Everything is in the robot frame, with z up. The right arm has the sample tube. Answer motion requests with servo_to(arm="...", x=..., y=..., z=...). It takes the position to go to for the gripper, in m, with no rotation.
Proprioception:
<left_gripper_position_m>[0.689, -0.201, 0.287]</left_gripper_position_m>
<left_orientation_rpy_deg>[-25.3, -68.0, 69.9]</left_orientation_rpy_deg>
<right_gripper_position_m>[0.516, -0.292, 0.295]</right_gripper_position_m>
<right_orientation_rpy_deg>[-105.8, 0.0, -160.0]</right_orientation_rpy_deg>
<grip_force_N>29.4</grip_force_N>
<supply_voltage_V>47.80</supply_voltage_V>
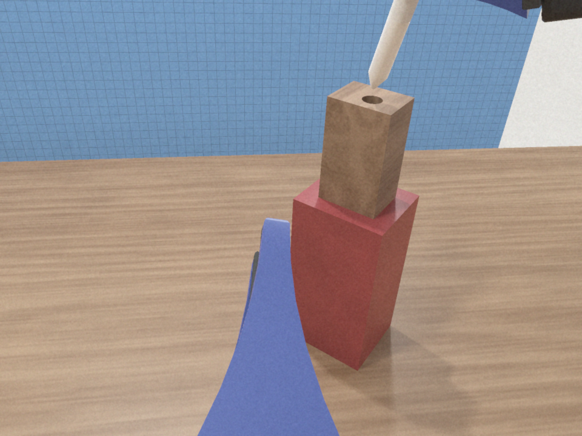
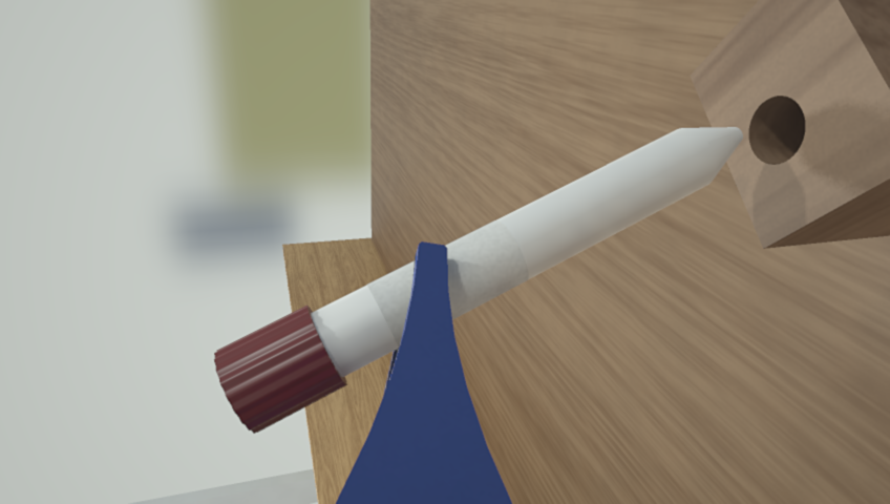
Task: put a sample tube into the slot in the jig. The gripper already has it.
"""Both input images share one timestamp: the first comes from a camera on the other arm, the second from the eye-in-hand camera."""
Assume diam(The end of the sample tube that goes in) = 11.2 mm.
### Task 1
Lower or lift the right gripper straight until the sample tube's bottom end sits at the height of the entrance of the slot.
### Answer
servo_to(arm="right", x=0.516, y=-0.292, z=0.287)
